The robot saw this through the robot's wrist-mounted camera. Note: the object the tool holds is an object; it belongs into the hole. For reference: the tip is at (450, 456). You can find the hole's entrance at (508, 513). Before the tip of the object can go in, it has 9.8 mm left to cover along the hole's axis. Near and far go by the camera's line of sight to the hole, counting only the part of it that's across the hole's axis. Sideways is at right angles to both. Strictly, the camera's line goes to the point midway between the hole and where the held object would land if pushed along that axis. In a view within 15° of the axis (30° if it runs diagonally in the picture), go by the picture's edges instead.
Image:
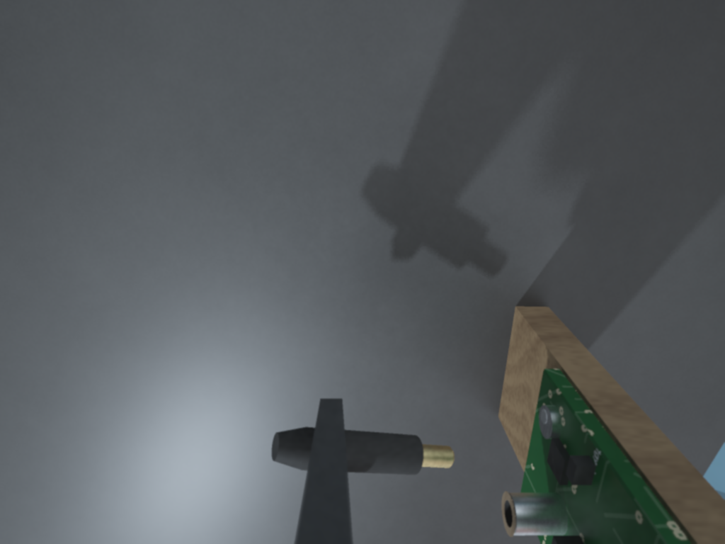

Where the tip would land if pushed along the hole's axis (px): (486, 456)
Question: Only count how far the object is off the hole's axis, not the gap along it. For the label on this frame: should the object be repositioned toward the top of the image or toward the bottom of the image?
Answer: Bottom
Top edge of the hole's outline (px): (507, 499)
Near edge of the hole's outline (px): (512, 514)
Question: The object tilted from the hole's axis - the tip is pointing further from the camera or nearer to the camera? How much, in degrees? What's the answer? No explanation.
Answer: 21° further
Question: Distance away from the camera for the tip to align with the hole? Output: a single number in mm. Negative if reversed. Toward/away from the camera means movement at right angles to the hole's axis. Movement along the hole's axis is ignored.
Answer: -13.5
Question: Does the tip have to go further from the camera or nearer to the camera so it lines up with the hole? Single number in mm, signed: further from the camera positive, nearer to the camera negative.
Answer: -13.5
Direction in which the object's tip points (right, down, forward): [0.92, 0.18, 0.36]
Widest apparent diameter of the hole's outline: 28 px
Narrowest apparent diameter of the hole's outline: 8 px
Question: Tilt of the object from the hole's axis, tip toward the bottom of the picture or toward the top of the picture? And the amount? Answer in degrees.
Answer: 2° down
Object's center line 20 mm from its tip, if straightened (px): (375, 456)
